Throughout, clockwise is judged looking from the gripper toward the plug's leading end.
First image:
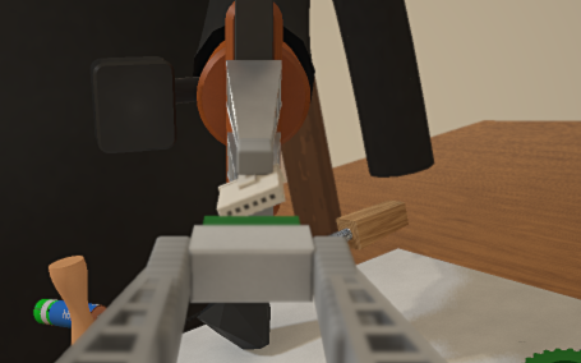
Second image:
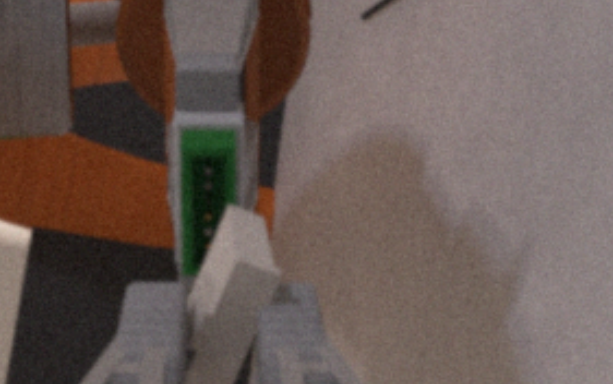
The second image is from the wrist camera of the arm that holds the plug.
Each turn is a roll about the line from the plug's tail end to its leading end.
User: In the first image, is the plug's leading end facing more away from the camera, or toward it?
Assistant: toward
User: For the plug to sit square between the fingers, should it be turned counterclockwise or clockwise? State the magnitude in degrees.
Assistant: 22° counterclockwise
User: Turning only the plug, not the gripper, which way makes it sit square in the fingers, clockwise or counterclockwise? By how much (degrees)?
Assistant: 22° counterclockwise
